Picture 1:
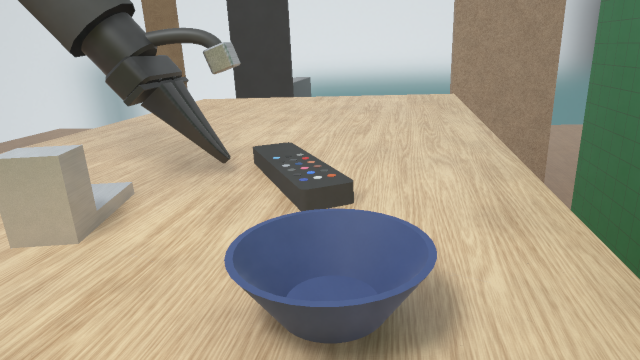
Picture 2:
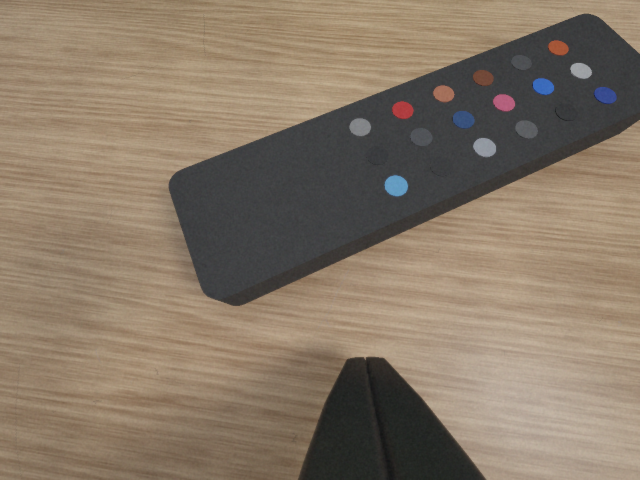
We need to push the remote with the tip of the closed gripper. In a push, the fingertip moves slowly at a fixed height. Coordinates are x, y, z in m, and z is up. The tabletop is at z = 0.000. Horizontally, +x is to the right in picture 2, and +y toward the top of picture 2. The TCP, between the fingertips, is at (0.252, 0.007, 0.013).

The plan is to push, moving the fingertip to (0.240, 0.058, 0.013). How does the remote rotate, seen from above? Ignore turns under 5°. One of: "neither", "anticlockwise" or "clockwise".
clockwise

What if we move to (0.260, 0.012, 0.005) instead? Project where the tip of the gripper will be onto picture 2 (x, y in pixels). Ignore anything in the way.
(386, 344)

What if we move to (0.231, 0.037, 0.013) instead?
(288, 258)

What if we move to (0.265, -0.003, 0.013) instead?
(418, 406)

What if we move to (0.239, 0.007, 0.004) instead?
(316, 363)

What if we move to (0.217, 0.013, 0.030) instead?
(214, 342)
